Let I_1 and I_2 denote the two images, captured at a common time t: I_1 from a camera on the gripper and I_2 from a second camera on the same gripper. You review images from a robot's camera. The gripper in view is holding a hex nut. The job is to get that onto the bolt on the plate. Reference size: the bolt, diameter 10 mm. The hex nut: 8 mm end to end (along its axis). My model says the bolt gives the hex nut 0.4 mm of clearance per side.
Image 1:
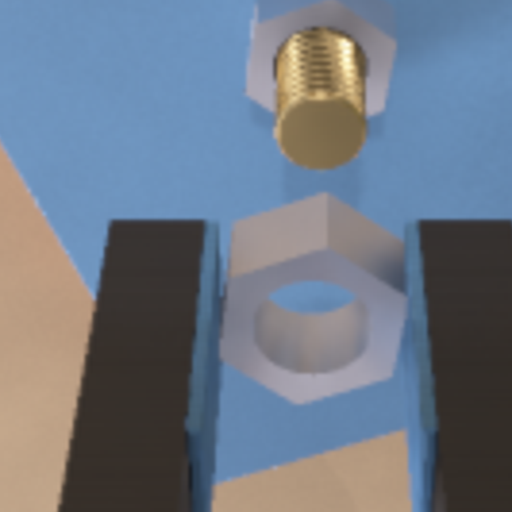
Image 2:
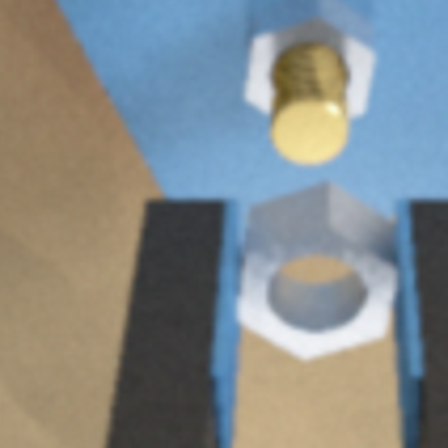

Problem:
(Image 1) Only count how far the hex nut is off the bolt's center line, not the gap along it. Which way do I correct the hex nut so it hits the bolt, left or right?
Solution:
right
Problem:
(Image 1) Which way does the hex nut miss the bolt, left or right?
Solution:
left
